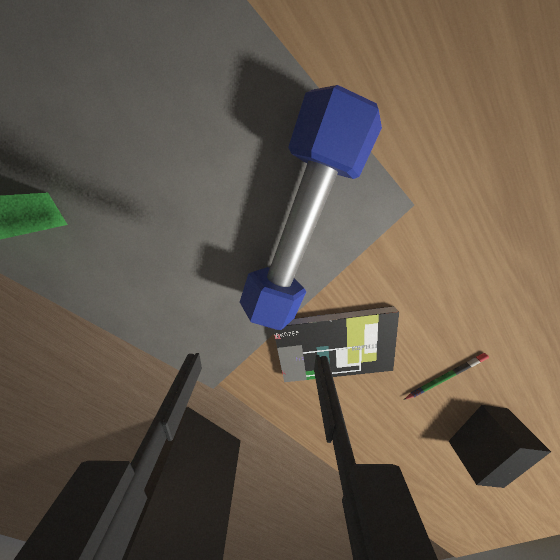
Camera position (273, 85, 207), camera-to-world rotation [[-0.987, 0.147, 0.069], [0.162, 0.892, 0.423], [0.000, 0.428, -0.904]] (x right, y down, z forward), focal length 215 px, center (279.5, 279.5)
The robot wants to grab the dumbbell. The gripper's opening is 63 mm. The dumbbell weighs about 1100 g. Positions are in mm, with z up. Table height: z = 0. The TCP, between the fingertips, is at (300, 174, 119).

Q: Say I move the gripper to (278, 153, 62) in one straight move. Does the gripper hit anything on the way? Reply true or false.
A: false
